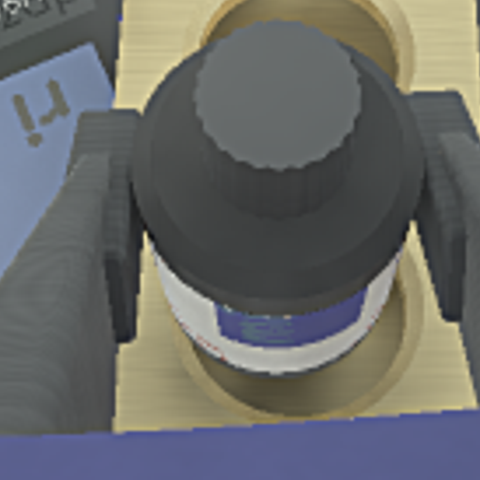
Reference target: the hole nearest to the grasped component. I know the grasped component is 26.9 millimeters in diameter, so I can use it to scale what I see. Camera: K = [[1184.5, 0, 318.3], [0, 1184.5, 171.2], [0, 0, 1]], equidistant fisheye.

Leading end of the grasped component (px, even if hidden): (276, 272)
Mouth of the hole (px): (296, 303)
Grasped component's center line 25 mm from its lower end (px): (277, 202)
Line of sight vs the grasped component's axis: 16°
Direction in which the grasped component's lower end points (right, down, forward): [-0.04, 0.36, 0.93]
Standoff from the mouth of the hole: 8.1 mm
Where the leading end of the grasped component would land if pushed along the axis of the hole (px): (276, 293)
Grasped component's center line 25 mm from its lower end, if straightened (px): (276, 194)
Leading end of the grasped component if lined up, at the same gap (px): (297, 284)
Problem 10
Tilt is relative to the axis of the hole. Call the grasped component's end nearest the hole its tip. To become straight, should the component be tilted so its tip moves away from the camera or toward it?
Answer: It should be tilted so its tip moves toward the camera.
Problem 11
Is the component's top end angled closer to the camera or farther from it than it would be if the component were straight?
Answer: It's angled closer to the camera.
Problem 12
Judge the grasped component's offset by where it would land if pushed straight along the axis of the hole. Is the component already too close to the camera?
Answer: No
